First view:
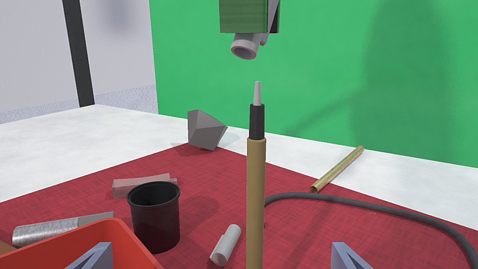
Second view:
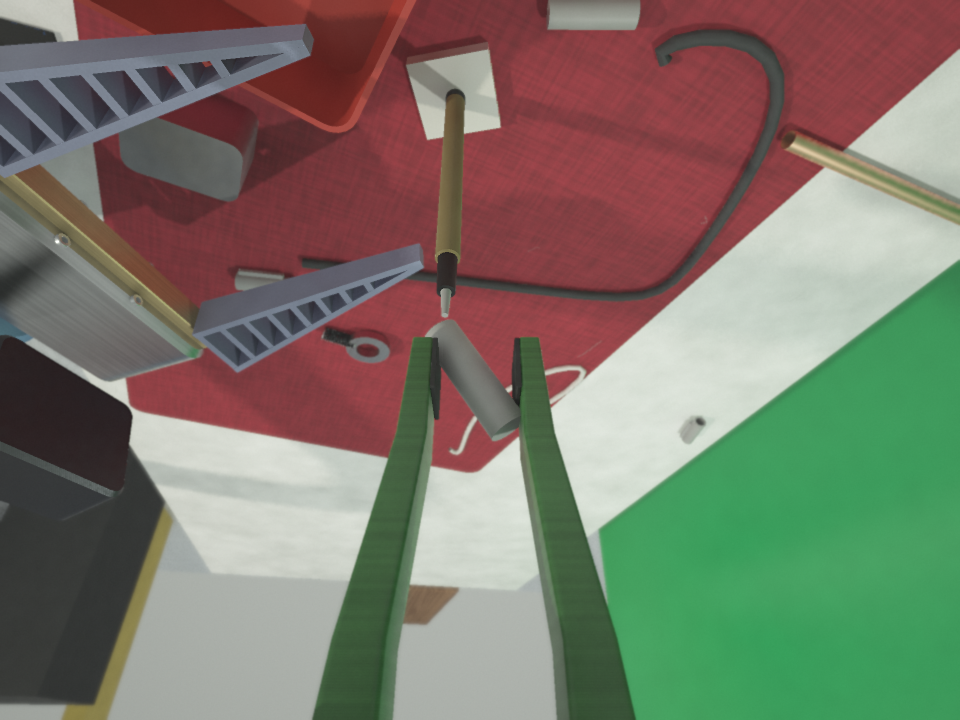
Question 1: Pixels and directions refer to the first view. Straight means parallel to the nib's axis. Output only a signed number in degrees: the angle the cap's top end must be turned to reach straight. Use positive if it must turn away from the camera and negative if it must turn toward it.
-31
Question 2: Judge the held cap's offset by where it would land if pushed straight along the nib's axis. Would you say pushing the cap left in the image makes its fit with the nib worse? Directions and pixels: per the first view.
Yes
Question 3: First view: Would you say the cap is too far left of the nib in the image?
Yes
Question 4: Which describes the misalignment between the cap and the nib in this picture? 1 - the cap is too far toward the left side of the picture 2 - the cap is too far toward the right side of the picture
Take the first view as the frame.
1
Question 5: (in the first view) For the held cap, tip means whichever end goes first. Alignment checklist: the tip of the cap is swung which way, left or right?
left
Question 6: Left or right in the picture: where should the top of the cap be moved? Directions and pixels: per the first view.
Left
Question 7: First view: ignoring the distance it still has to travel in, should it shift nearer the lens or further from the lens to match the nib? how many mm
nearer the lens, 0.8 mm
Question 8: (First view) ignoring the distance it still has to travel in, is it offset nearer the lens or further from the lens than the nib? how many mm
further from the lens, 0.8 mm
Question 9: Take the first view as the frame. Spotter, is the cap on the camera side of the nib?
No
